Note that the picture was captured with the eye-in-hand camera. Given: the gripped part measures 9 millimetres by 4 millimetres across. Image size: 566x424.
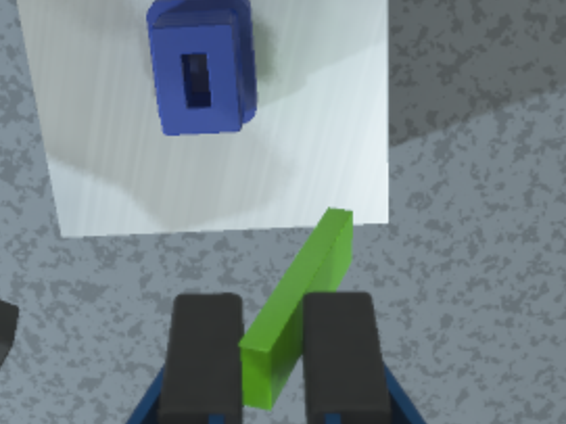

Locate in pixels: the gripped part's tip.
(340, 234)
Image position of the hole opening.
(196, 81)
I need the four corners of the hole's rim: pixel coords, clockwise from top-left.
(181, 54), (206, 53), (211, 107), (187, 108)
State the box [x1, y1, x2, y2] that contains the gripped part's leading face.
[327, 206, 353, 262]
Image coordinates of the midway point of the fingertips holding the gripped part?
(273, 328)
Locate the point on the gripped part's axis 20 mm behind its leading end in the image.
(300, 301)
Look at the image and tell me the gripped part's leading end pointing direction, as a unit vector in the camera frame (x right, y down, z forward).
[0.34, -0.47, 0.82]
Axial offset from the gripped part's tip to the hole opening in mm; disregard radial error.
24.1 mm
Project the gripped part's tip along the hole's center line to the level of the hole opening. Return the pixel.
(335, 173)
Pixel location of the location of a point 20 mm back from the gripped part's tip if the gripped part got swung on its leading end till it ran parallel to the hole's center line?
(345, 301)
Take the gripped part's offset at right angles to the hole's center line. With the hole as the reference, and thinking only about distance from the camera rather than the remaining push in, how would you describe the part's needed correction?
Closer to the camera
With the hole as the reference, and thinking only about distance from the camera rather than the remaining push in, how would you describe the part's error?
Further from the camera than the target
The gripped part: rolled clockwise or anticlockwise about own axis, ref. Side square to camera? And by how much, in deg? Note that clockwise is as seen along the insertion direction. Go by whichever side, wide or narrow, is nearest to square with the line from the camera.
25° anticlockwise
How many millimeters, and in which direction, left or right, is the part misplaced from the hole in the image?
25.2 mm, right
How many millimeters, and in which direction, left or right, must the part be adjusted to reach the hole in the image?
25.2 mm, left
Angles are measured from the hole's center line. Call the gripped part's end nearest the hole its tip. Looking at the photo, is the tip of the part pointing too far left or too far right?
It's pointing too far right.
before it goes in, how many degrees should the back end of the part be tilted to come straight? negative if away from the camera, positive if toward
+4°
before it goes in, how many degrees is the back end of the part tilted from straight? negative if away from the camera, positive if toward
-4°
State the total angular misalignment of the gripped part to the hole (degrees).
17
